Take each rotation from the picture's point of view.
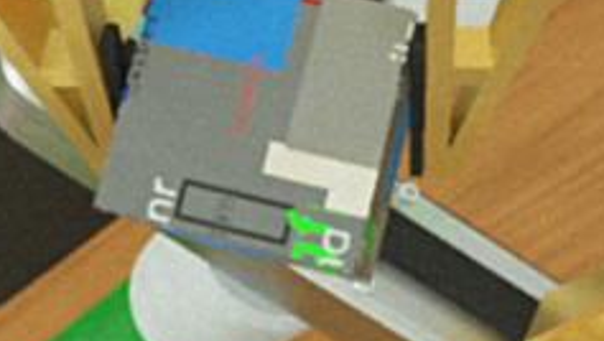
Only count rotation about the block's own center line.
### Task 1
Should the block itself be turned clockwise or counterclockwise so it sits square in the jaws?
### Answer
Counterclockwise
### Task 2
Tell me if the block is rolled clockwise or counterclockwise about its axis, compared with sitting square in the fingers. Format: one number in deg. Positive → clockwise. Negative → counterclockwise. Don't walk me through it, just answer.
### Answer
14
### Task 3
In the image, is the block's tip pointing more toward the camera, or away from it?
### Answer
Away
